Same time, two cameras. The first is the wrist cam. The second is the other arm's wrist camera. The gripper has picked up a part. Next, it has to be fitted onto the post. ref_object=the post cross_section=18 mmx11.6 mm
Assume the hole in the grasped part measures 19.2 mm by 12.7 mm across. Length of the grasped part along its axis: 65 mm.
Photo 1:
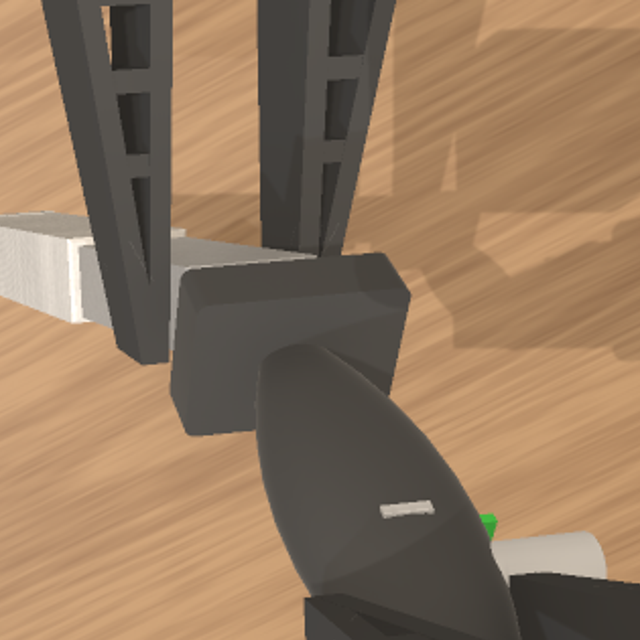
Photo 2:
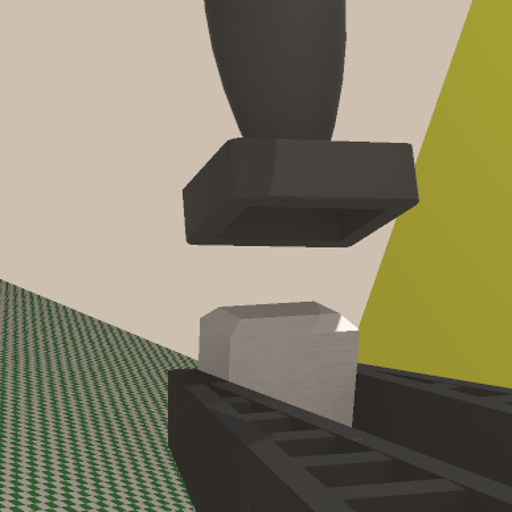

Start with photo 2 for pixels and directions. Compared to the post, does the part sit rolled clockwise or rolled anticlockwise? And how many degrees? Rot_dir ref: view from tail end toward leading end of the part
1° anticlockwise
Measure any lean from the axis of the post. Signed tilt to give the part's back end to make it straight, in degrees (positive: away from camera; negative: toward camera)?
-27°
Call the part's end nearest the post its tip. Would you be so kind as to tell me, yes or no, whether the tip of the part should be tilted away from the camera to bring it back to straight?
Yes
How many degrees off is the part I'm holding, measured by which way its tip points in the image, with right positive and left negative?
8°
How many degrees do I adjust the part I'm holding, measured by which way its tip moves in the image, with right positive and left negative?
-8°
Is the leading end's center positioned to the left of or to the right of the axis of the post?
right
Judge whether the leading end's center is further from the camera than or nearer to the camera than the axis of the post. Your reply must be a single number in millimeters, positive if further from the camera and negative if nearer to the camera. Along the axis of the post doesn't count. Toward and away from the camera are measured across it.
1.9
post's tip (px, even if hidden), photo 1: [258, 307]
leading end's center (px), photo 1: [275, 325]
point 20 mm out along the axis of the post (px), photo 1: [322, 322]
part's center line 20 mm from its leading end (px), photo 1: [327, 426]
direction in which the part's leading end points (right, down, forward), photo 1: [-0.17, -0.67, 0.72]
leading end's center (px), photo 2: [297, 224]
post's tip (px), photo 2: [278, 309]
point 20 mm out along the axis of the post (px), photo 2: [286, 163]
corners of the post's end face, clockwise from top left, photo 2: [219, 306], [314, 301], [339, 313], [239, 319]
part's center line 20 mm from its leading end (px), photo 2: [283, 90]
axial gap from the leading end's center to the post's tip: 11.6 mm
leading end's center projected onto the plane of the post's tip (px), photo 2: [291, 307]
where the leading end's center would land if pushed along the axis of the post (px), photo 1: [241, 316]
